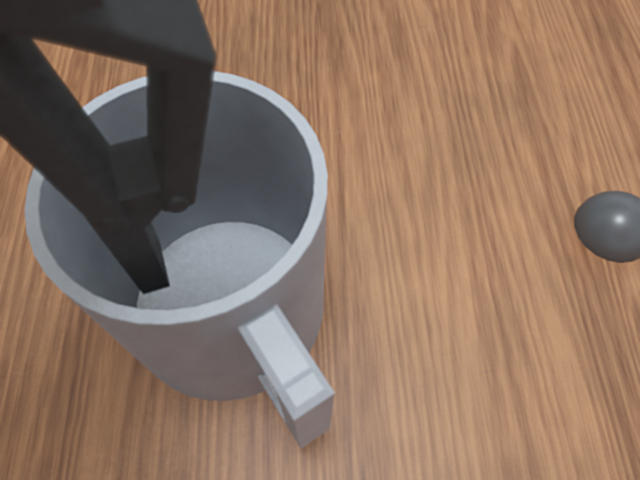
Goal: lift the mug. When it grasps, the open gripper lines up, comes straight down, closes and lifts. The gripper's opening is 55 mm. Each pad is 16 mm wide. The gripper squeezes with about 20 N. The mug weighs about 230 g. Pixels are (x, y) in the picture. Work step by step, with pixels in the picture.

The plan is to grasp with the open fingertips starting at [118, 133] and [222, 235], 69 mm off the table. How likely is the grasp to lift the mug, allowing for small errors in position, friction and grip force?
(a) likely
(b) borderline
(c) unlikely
Way in: clear.
The fingers overlap it by 24 mm from their tips.
Width at the pads: 4 mm
Once gripped, the pads press on it head-on.
Weight: about 230 g
Center of mass: [220, 276], 44 mm horizontally from the middle of where it's gripped
The pads can hold that.
Answer: a
